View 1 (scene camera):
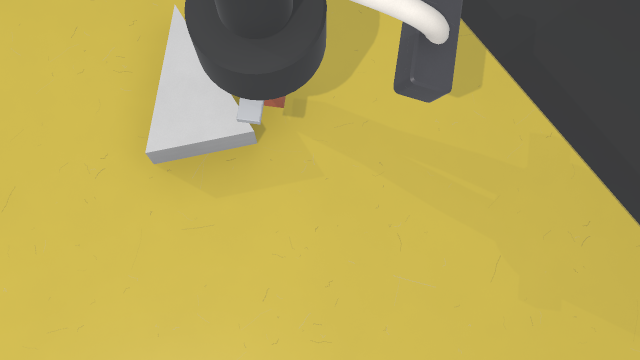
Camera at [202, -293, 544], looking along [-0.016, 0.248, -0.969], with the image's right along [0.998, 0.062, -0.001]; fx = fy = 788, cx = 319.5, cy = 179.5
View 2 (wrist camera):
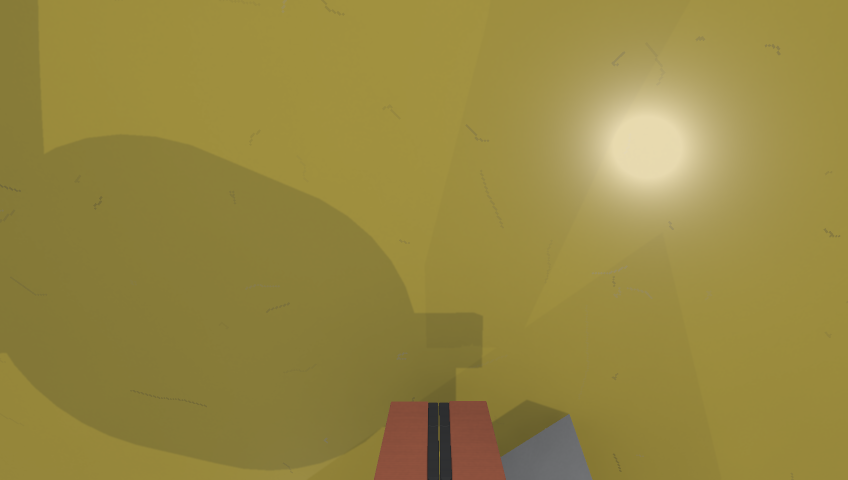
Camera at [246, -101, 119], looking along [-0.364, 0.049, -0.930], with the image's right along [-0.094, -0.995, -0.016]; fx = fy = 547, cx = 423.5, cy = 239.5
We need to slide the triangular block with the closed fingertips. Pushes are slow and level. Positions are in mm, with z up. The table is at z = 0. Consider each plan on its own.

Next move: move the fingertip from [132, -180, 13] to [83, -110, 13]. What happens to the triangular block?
It slides, and turns clockwise by about 30° (seen from above).

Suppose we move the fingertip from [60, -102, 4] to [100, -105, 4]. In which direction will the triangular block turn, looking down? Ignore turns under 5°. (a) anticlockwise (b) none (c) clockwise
b
